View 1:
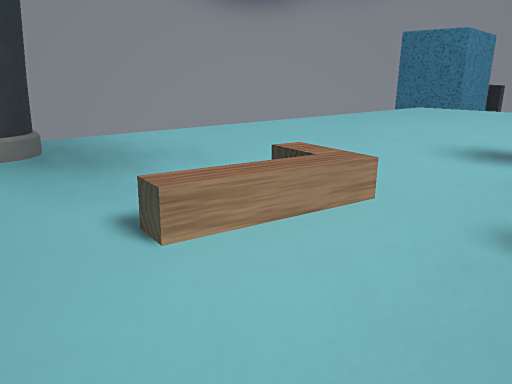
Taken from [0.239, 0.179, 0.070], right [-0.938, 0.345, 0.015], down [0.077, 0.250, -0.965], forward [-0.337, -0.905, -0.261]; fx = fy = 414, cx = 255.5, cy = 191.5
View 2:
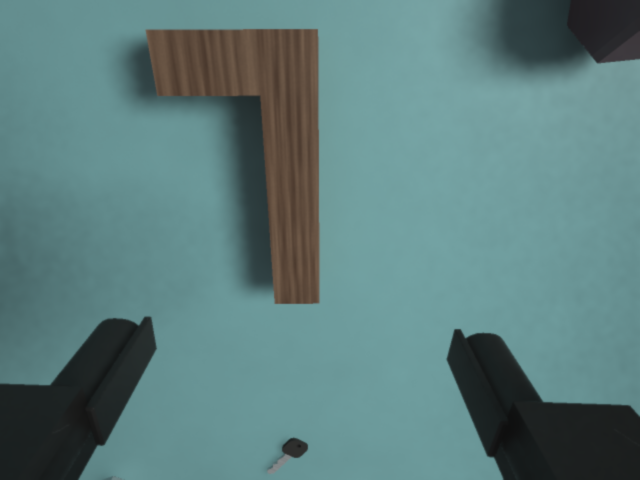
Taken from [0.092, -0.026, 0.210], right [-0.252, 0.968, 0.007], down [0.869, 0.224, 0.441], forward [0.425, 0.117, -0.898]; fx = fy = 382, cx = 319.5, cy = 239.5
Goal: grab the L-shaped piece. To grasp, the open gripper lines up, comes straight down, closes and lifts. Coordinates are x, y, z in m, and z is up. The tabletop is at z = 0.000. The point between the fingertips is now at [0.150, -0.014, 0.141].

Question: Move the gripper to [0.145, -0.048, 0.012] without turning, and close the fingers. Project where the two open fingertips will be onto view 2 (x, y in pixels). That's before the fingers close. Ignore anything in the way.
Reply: [183, 147] and [315, 154]

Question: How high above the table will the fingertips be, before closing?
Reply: 0.012 m

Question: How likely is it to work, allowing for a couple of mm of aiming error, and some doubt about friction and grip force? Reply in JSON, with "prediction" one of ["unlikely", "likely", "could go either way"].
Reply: {"prediction": "could go either way"}
